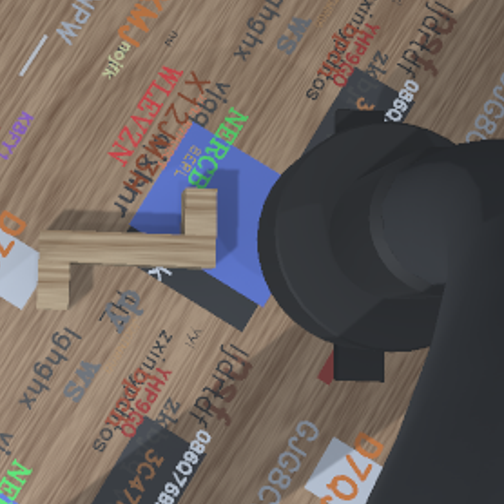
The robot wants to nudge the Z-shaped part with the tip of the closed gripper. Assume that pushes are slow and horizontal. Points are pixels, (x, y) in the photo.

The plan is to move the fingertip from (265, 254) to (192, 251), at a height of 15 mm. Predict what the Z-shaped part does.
It slides along with almost no turn.
